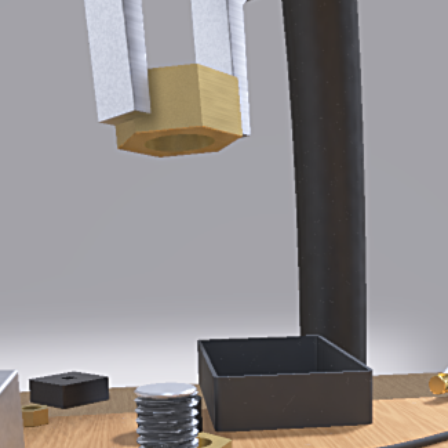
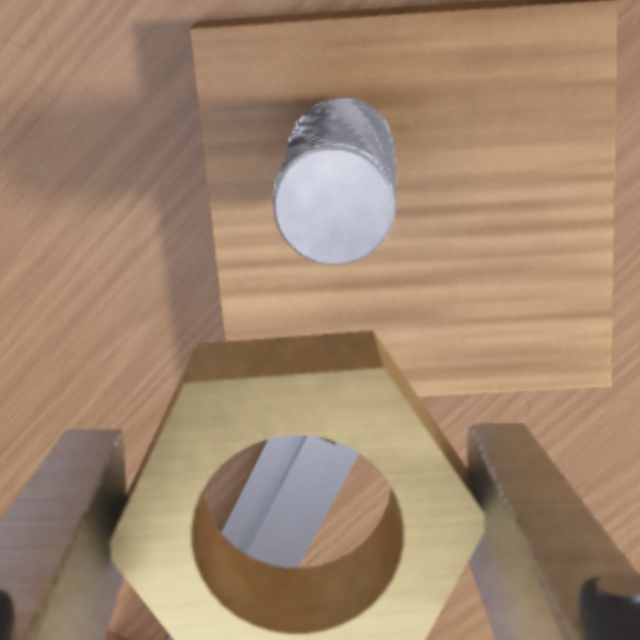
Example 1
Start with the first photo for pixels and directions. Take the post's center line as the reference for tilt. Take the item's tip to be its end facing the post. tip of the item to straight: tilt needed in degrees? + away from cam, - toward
+9°
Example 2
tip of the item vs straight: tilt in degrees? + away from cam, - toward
-9°
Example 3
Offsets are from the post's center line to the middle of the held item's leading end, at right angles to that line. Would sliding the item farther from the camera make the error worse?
No
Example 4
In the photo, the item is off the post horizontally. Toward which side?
The right side
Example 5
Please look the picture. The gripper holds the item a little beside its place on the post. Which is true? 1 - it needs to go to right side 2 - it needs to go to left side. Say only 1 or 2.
2
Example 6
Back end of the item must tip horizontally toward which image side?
Right
